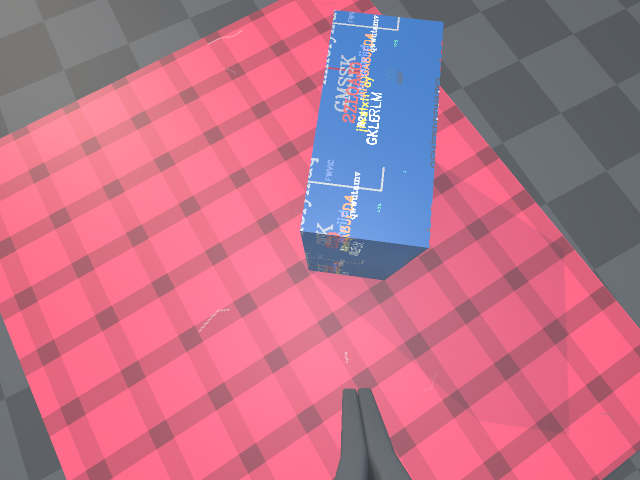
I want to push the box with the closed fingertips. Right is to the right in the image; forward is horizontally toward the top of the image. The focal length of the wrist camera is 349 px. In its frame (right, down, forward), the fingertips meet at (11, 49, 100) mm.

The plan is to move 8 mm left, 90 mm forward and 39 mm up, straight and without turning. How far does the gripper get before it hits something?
All the way
